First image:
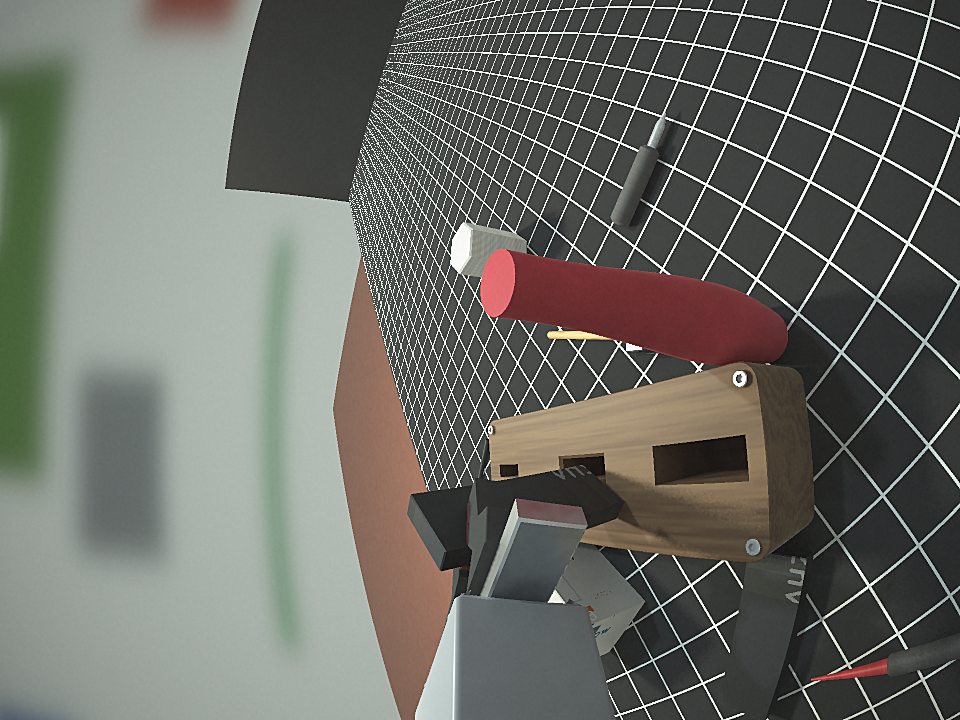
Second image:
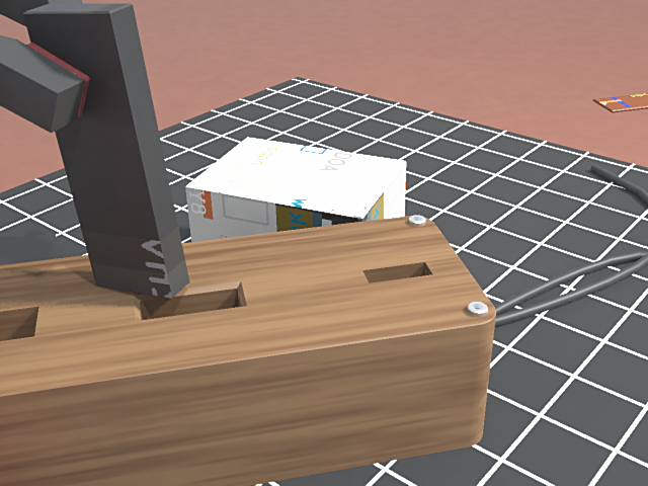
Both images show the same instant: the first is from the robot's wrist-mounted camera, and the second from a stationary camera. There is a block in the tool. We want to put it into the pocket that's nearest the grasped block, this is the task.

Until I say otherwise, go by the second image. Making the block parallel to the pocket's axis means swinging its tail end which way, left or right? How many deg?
4.1° right
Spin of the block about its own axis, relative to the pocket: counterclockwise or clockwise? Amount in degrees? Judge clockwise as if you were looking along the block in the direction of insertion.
36.5° clockwise
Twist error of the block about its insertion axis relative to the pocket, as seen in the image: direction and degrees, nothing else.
clockwise 36.5°
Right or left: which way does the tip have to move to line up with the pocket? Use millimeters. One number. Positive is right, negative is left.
12
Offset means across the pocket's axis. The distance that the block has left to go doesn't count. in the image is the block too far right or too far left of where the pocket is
too far left
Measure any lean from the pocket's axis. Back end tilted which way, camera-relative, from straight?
Away from the camera.
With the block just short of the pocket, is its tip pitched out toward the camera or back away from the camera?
Out toward the camera
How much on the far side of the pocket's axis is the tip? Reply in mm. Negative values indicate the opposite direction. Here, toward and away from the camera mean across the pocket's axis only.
9
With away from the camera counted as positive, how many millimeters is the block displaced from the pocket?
9 mm
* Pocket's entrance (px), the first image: (580, 469)
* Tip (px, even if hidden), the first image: (599, 491)
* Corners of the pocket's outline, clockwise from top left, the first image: (560, 458), (601, 456), (603, 480), (562, 480)
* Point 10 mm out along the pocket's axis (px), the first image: (562, 471)
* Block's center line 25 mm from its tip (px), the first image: (554, 503)
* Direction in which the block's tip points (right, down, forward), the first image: [0.85, 0.01, 0.53]
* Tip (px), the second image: (143, 285)
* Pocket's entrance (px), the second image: (189, 300)
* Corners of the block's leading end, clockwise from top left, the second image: (98, 286), (115, 272), (188, 283), (172, 298)
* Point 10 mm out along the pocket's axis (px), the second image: (186, 269)
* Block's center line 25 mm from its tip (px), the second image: (124, 205)
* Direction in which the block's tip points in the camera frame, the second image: [0.10, 0.88, 0.47]
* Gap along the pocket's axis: 1 mm
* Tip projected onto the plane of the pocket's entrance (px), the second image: (143, 288)
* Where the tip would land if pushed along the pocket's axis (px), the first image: (602, 490)
